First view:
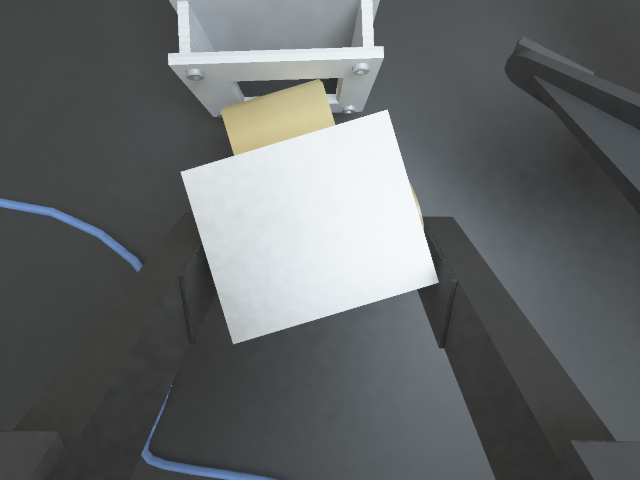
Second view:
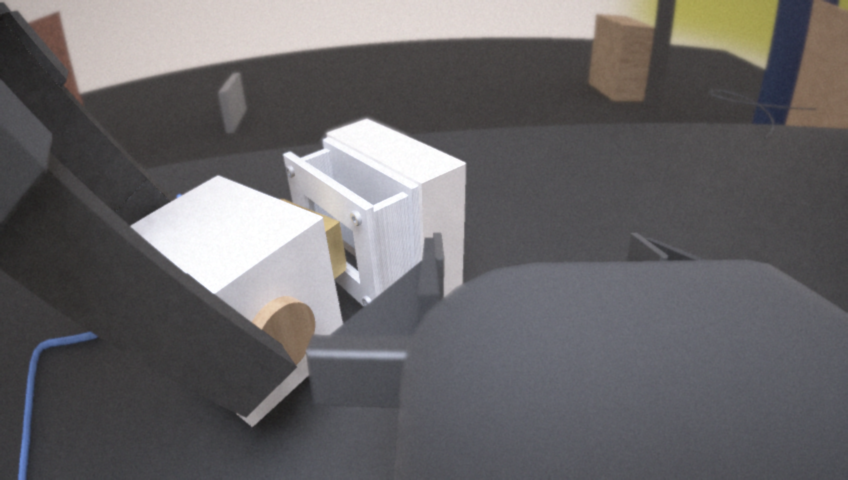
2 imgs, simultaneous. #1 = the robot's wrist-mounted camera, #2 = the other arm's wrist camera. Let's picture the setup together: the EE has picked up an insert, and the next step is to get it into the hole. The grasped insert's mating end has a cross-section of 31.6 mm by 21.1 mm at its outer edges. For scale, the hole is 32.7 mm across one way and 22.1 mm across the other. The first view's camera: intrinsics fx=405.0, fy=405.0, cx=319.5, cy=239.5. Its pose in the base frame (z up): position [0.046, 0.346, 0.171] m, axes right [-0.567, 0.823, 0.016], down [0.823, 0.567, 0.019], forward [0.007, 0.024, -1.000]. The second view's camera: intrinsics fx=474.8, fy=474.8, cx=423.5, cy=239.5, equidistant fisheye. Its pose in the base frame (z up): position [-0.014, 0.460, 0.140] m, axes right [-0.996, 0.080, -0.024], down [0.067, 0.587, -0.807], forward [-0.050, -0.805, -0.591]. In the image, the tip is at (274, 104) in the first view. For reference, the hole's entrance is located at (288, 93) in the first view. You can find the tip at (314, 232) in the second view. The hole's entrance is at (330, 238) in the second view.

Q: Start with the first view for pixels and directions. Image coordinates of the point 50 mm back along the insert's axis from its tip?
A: (318, 251)

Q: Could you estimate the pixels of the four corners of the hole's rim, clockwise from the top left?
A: (232, 82), (340, 79), (336, 102), (244, 105)

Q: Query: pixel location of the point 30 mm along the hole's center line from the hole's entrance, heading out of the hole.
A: (292, 184)

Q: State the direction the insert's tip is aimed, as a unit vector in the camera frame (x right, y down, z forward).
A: [-0.29, -0.96, -0.01]

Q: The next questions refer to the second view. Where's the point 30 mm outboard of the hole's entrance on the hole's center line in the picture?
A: (261, 271)

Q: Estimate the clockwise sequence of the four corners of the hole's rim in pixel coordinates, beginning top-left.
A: (305, 197), (351, 232), (358, 280), (314, 242)

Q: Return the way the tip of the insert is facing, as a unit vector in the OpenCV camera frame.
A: [0.56, -0.49, 0.67]

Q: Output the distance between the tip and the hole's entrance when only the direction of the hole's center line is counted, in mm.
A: 4 mm

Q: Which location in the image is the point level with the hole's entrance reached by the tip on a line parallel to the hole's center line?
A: (323, 227)

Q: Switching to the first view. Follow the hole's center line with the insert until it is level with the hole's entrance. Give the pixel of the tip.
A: (273, 91)

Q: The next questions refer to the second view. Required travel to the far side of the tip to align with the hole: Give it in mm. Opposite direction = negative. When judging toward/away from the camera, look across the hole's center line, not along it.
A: -2

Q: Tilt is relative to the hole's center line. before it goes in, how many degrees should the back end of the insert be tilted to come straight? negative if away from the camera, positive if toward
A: -12°

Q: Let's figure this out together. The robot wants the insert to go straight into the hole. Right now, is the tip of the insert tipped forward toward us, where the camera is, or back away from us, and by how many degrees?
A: Back away from us, 12 degrees.

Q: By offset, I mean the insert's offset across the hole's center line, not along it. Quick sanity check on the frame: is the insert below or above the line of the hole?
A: Above

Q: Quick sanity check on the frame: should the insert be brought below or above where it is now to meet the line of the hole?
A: Below

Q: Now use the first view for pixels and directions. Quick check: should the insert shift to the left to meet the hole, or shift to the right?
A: It should shift to the right.

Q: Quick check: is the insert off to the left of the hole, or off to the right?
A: It's off to the left.
